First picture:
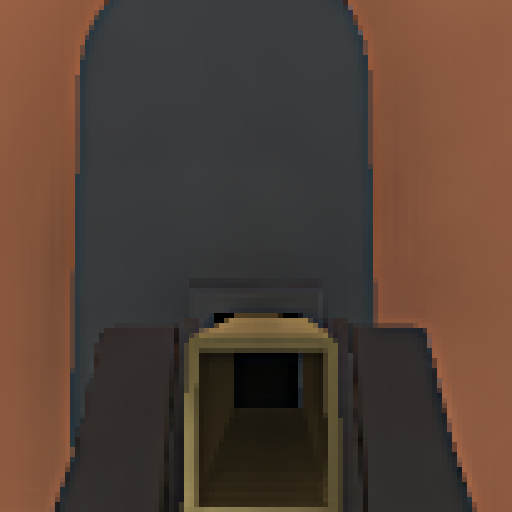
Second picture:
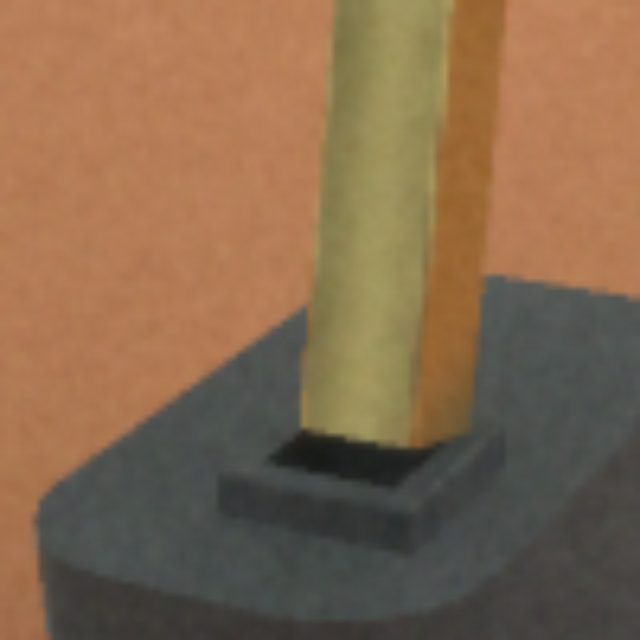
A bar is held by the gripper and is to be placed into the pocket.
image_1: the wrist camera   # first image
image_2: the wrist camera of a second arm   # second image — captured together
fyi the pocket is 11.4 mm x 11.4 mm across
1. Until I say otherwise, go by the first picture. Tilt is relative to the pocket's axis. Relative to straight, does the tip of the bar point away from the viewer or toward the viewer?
away
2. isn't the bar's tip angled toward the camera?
no
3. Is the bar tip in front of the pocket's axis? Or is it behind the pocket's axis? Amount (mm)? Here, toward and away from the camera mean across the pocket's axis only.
in front, 1 mm
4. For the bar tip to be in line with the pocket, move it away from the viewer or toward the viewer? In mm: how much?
away, 1 mm
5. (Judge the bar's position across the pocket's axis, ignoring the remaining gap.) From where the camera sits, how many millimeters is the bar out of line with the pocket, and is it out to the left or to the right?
2 mm, to the right
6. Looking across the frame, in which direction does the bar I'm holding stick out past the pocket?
To the right.
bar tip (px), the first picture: (268, 365)
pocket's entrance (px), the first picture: (254, 366)
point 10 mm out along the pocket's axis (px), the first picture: (254, 396)
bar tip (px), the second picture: (385, 429)
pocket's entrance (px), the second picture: (363, 445)
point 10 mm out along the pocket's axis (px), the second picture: (357, 324)
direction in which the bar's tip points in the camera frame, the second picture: [-0.09, 0.99, 0.14]
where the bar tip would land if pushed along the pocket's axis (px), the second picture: (386, 446)
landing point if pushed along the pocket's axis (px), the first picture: (268, 361)
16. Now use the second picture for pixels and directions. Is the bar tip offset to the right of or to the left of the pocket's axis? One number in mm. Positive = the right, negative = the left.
2
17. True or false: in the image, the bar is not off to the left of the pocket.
True
